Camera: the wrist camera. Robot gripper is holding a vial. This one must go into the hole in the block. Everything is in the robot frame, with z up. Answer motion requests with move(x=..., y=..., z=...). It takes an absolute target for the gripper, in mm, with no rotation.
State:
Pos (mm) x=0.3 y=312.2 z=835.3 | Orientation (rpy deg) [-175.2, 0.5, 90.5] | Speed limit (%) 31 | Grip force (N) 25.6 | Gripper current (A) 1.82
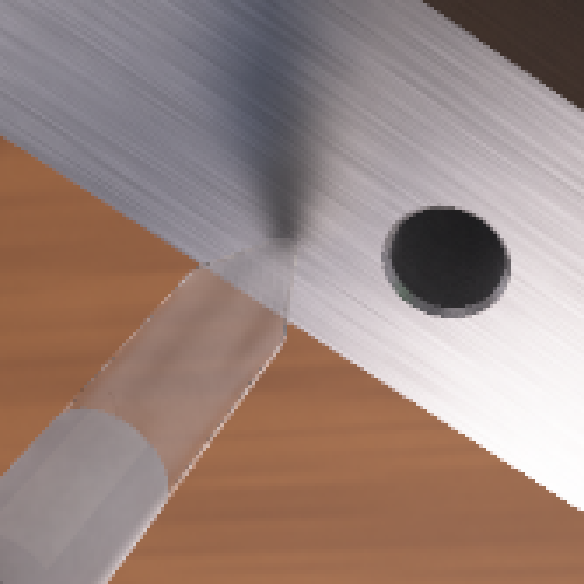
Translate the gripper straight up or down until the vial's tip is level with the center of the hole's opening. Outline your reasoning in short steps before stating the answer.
Now at x=0.3 y=312.2 z=835.3
Move by x=0.0 y=0.0 z=-0.4
x: 0.3 + 0.0 = 0.3
y: 312.2 + 0.0 = 312.2
z: 835.3 - 0.4 = 834.9
Answer: move(x=0.3, y=312.2, z=834.9)
